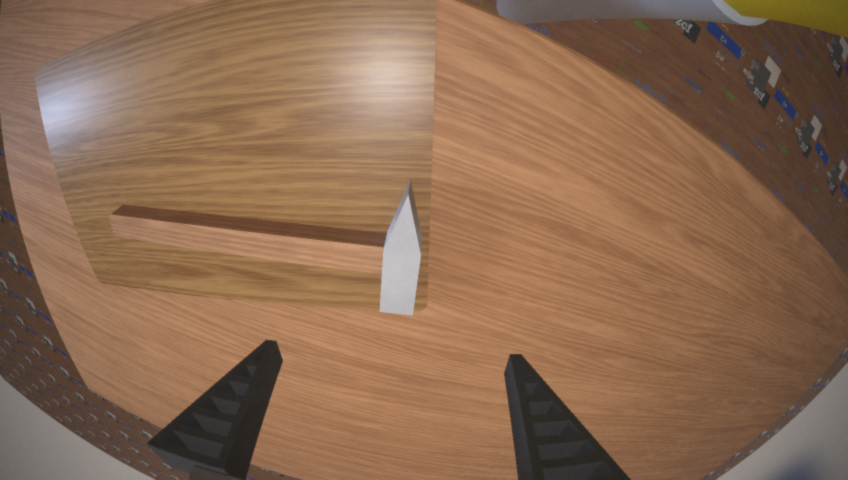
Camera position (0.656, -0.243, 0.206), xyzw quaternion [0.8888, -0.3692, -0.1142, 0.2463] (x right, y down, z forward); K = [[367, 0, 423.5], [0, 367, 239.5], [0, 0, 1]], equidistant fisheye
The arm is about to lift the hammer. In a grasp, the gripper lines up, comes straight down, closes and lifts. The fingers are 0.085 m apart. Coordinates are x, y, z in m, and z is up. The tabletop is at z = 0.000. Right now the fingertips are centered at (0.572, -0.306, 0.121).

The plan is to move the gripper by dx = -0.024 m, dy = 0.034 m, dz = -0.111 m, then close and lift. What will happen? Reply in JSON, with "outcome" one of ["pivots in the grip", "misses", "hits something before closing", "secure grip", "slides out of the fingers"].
{"outcome": "hits something before closing"}

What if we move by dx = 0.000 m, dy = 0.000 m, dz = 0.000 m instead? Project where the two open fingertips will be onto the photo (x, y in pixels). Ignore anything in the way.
(280, 350) and (506, 363)

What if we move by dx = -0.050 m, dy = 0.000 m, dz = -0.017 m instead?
(244, 367) and (414, 385)

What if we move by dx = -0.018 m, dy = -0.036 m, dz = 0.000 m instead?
(329, 408) and (521, 415)

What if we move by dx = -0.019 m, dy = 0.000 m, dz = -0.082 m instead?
(309, 258) and (457, 265)

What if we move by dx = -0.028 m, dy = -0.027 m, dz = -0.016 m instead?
(310, 378) and (488, 388)

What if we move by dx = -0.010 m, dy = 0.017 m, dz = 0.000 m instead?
(233, 338) and (456, 357)

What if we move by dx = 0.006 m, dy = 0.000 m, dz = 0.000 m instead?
(287, 344) and (519, 356)

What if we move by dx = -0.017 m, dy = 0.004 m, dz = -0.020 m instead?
(267, 328) and (461, 341)
